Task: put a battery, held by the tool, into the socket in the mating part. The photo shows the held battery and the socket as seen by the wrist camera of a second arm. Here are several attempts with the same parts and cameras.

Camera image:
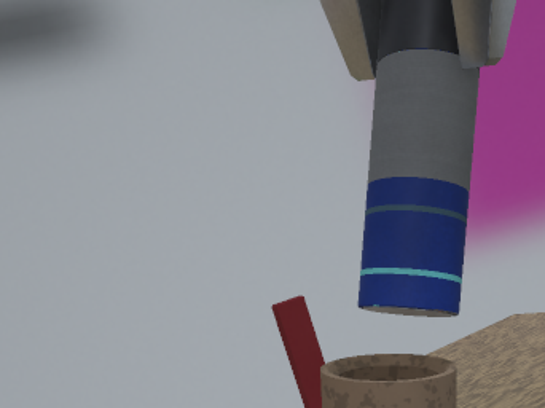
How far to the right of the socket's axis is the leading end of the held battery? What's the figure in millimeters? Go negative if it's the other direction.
+4.2
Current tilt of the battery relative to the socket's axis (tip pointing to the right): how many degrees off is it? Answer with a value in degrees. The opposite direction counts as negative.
-6
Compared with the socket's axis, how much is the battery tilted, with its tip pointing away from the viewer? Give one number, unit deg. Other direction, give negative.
-12
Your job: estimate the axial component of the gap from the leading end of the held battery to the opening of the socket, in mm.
11.2

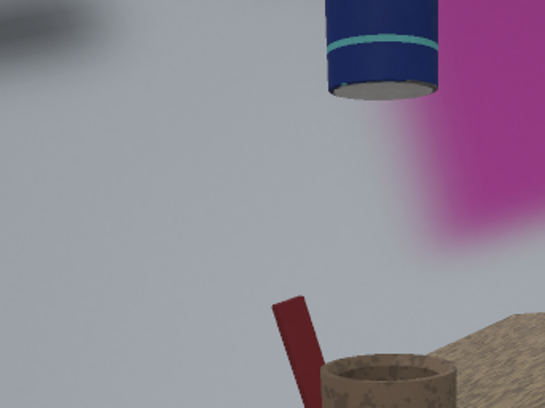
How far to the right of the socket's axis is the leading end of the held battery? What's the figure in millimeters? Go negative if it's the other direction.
0.0
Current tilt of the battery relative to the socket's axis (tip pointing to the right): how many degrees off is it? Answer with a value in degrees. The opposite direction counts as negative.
0
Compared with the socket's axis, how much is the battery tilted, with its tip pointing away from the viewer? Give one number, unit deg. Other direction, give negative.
0
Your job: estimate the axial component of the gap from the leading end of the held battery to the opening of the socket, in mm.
53.5

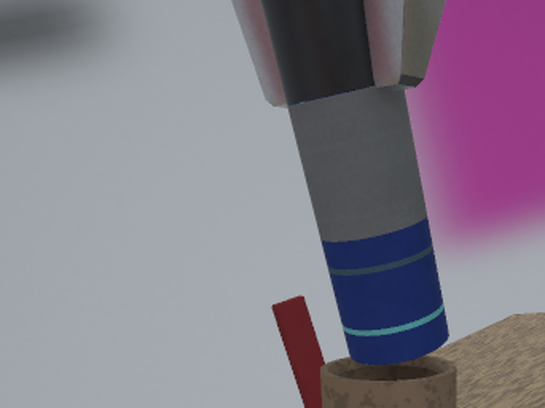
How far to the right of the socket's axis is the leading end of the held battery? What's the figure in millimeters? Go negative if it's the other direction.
+2.3
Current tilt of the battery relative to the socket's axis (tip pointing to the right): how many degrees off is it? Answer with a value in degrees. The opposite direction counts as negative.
+11
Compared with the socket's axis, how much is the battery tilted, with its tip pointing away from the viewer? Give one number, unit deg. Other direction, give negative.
+10
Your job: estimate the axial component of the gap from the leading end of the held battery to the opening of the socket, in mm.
4.7

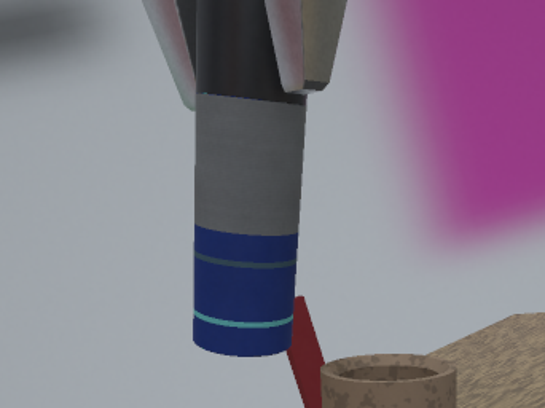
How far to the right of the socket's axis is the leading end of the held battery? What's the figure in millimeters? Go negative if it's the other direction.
-30.7
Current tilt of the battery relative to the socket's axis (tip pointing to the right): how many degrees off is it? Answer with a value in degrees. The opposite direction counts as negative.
-7
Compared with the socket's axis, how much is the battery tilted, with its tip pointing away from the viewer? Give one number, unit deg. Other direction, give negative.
+8
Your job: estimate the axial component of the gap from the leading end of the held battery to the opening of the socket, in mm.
4.6
